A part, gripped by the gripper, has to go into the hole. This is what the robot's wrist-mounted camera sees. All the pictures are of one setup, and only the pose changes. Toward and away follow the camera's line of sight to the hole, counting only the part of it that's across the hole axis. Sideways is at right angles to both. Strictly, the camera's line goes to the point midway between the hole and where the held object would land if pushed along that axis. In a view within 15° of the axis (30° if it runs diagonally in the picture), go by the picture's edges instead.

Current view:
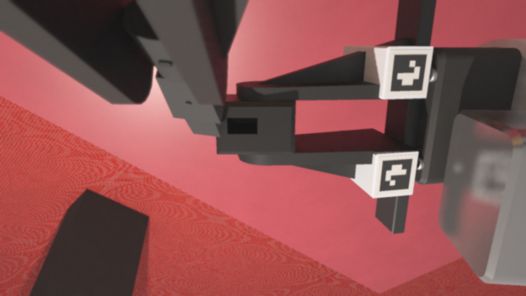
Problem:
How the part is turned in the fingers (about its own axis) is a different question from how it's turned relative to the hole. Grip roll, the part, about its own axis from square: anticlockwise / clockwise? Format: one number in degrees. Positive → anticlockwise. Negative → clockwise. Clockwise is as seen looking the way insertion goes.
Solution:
-7.3
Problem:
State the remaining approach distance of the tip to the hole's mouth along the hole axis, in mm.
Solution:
Hard to tell when looking along the axis: probably 0 to 5 mm. A side view would settle it.

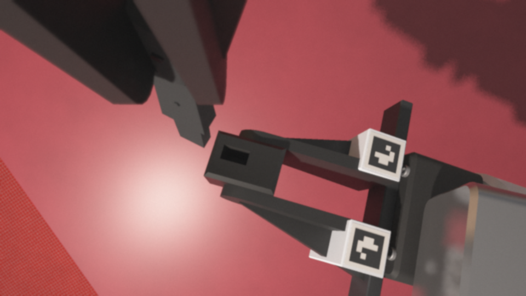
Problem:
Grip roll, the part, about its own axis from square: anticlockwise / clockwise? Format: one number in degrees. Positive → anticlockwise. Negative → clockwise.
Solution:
-26.5
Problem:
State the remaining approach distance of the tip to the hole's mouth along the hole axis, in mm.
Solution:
16.3 mm

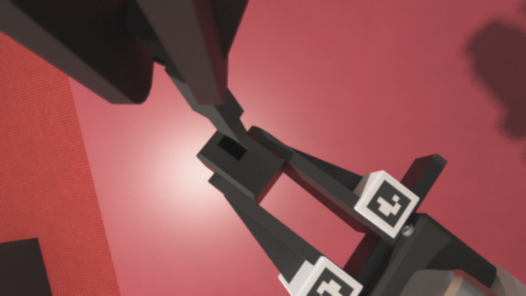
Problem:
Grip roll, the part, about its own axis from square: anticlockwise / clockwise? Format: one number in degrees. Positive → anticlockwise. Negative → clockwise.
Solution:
-31.0
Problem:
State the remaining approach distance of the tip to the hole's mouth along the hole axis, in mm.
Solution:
10.7 mm

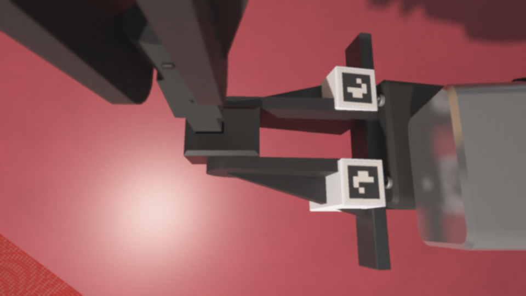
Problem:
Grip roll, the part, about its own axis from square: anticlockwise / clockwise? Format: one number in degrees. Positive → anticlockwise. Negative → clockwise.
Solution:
0.0
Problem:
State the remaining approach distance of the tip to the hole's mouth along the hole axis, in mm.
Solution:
8.7 mm

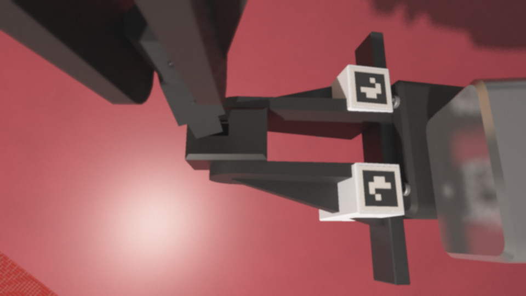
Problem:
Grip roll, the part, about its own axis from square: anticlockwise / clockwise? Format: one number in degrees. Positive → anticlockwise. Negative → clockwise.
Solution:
16.5
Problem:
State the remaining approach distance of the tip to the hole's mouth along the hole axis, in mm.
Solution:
0.1 mm

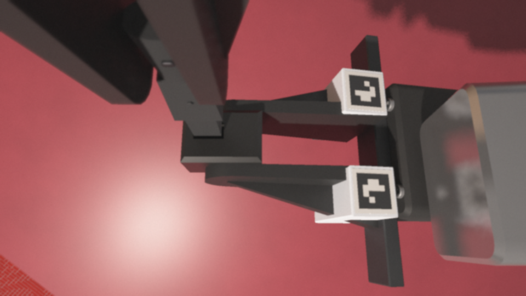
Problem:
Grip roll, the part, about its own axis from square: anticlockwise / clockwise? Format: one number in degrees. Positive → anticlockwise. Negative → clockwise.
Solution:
0.0
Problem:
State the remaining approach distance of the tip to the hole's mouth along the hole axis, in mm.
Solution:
1.4 mm
